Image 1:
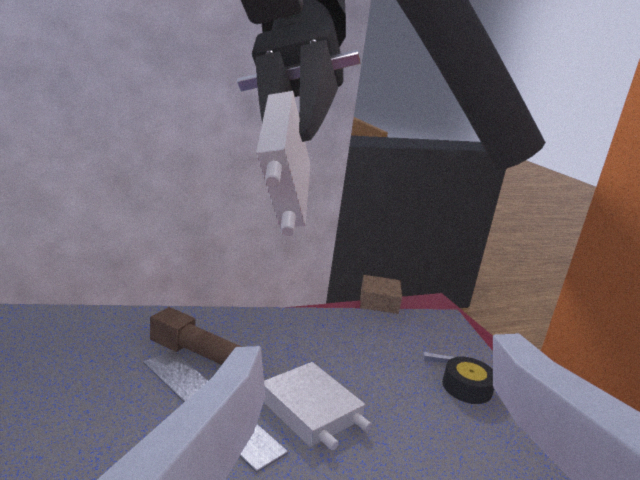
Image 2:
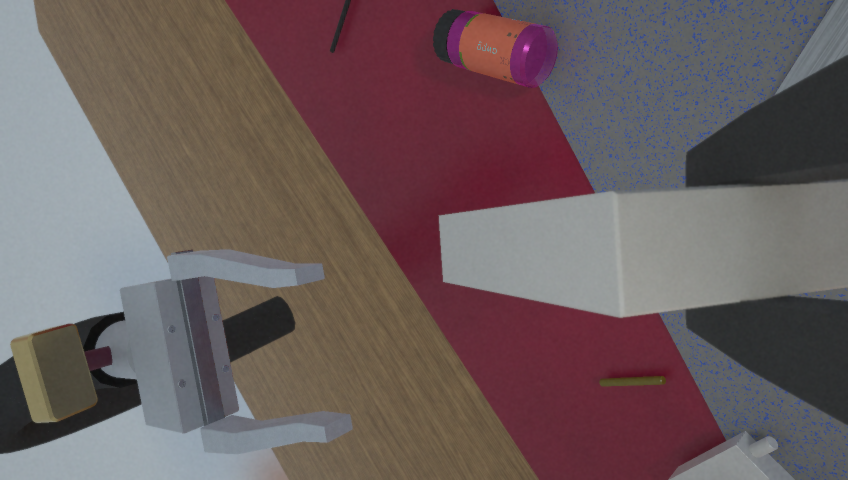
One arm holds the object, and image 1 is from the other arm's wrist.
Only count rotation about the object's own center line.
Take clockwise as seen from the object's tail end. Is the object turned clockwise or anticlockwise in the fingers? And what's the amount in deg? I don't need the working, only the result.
Anticlockwise, 4°

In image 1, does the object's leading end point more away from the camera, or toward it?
Toward

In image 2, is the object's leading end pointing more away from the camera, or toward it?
Away
